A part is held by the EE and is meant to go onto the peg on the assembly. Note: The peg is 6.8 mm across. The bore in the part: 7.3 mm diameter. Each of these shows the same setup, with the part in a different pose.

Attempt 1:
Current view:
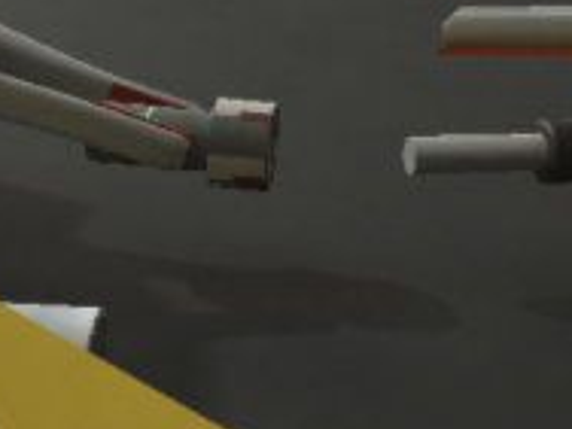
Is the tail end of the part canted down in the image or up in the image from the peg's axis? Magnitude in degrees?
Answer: up, 6.6 degrees
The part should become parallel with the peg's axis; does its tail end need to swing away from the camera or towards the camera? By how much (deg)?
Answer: towards, 19.1 degrees
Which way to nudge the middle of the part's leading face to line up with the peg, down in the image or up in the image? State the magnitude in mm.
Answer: down, 2.2 mm
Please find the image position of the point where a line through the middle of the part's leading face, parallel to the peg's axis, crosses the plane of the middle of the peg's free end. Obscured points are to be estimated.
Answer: (398, 144)

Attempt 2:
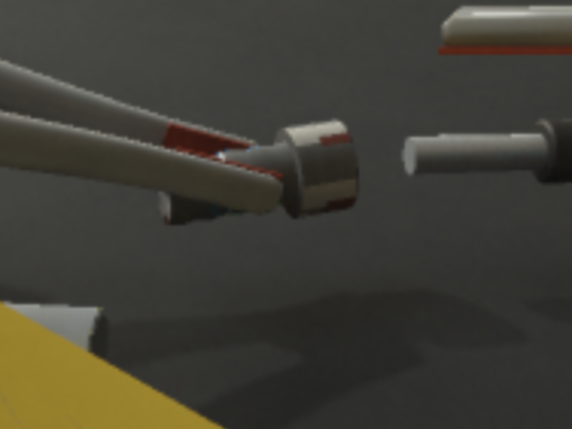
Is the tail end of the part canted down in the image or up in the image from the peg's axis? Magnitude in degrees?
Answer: down, 7.4 degrees
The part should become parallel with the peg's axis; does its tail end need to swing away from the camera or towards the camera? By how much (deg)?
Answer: away, 3.6 degrees
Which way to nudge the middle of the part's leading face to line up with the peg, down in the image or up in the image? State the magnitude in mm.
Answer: up, 1.2 mm
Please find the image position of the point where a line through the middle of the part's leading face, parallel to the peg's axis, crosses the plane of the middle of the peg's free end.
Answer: (409, 162)

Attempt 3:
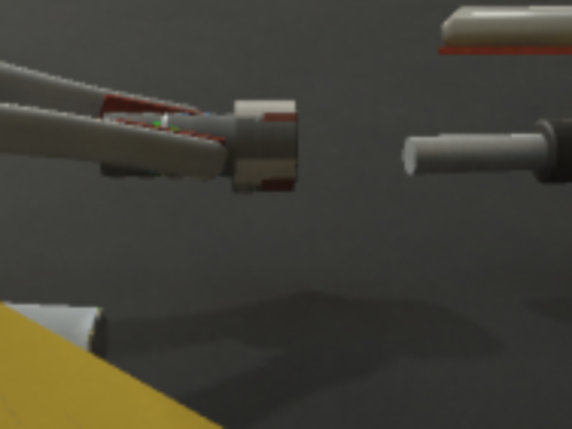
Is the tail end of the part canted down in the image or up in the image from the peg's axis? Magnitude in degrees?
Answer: up, 1.7 degrees
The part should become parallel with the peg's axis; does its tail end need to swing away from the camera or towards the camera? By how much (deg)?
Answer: towards, 8.8 degrees
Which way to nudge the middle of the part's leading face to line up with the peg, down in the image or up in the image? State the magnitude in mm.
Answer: down, 2.2 mm
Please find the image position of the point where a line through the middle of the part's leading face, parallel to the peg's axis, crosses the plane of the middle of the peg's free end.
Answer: (410, 143)

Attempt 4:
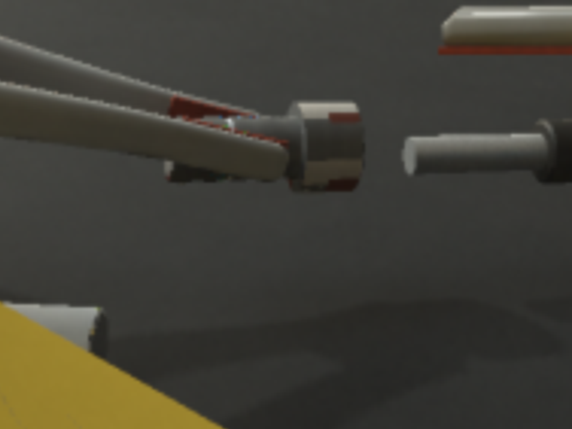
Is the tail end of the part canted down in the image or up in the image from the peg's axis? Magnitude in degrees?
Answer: 0.0 degrees
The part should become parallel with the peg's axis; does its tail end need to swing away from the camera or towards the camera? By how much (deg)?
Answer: 0.0 degrees
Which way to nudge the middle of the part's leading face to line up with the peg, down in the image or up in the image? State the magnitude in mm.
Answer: down, 2.0 mm
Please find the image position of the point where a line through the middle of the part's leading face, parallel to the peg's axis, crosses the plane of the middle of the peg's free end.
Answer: (412, 144)

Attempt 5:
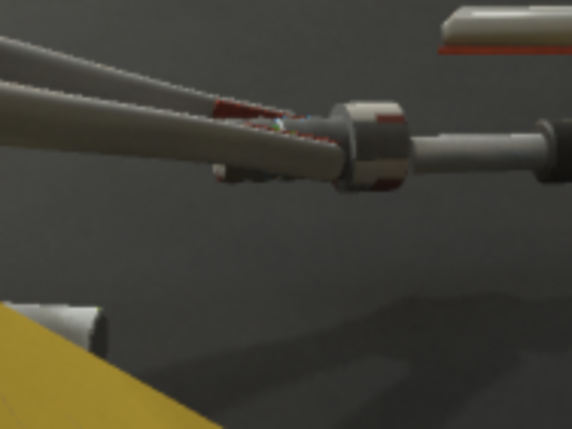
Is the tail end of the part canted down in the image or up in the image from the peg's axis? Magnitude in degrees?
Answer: down, 0.2 degrees
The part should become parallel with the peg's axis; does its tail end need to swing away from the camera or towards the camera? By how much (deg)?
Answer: away, 3.3 degrees
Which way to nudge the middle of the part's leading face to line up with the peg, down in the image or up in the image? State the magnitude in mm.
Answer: down, 1.7 mm
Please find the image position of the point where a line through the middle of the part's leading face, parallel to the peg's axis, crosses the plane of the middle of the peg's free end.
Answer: (411, 145)

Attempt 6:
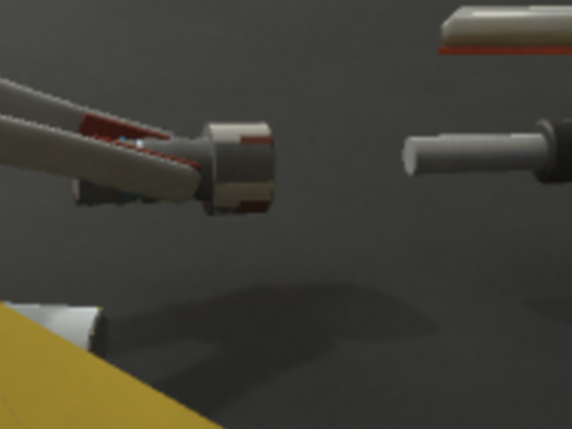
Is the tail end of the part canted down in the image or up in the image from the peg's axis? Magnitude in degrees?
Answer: 0.0 degrees
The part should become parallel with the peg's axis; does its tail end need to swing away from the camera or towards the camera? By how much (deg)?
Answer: 0.0 degrees
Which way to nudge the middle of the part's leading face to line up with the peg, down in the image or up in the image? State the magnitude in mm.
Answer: up, 1.3 mm
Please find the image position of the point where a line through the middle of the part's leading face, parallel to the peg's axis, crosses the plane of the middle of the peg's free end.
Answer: (401, 163)

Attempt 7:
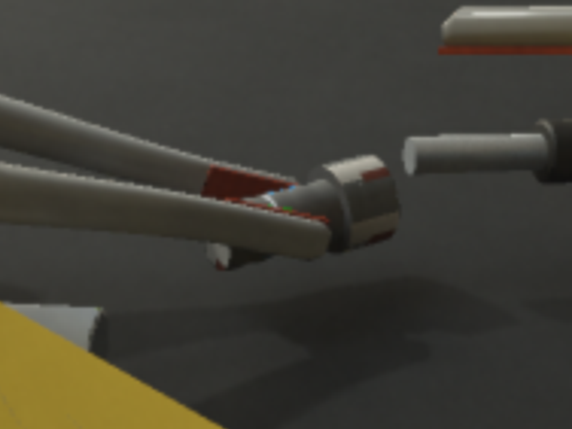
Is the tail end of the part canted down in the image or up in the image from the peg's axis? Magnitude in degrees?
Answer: down, 10.5 degrees
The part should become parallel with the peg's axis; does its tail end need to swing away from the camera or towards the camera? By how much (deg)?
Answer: away, 13.9 degrees
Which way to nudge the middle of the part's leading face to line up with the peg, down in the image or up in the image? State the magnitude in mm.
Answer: up, 7.2 mm
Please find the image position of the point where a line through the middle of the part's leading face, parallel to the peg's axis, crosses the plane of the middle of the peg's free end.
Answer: (405, 196)

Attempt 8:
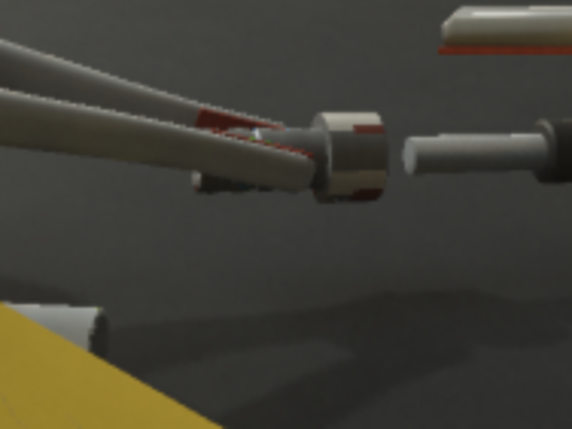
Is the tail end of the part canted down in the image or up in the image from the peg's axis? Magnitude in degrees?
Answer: 0.0 degrees
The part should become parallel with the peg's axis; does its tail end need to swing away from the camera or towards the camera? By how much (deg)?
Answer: 0.0 degrees
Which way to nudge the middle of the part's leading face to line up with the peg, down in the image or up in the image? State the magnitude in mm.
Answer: 0.0 mm
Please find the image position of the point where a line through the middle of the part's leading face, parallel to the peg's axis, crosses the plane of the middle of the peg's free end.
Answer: (409, 155)
